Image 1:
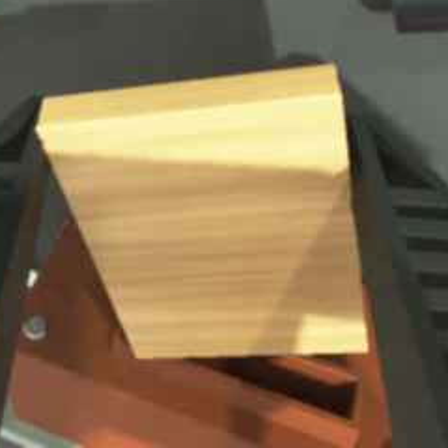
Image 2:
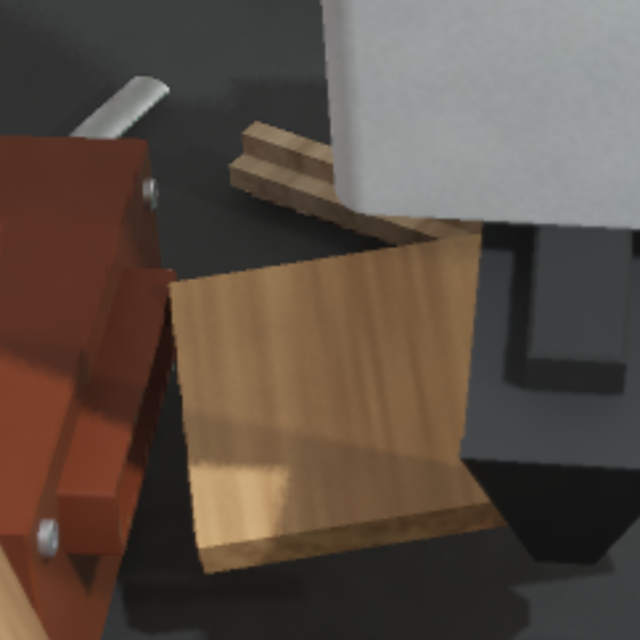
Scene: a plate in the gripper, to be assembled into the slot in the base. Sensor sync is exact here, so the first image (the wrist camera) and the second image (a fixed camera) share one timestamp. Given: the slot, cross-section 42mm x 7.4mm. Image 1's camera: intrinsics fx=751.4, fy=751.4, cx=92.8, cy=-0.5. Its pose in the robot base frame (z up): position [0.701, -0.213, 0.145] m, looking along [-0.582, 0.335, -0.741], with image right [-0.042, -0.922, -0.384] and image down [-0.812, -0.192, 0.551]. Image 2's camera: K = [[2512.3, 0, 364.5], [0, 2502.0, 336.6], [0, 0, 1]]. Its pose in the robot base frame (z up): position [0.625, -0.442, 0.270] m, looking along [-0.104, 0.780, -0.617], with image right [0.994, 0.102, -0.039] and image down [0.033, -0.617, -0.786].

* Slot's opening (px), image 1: (235, 356)
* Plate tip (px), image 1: (247, 339)
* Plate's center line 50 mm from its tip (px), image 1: (196, 153)
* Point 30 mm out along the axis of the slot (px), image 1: (247, 256)
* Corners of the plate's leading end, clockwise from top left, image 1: (138, 328), (361, 319), (367, 352), (136, 358)
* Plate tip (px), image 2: (185, 423)
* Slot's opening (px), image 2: (150, 406)
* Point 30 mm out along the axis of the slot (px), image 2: (387, 415)
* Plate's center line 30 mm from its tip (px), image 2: (421, 386)
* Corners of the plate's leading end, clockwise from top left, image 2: (168, 283), (174, 310), (203, 573), (196, 548)
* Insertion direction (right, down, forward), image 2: [-0.99, -0.03, 0.10]
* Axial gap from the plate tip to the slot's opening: 4.6 mm
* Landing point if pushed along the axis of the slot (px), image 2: (149, 422)
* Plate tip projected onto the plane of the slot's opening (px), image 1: (245, 353)
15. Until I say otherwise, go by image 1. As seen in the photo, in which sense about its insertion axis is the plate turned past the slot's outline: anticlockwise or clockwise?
anticlockwise
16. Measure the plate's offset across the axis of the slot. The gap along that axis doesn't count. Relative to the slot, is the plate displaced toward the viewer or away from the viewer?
Away from the viewer
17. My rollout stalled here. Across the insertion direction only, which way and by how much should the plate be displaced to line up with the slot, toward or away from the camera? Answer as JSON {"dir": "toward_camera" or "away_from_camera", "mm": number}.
{"dir": "toward_camera", "mm": 1.2}
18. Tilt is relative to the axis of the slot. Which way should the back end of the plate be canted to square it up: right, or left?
It should be canted right.
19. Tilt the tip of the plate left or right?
Left
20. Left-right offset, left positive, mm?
-1.7 mm
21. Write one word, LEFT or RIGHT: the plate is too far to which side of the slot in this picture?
RIGHT
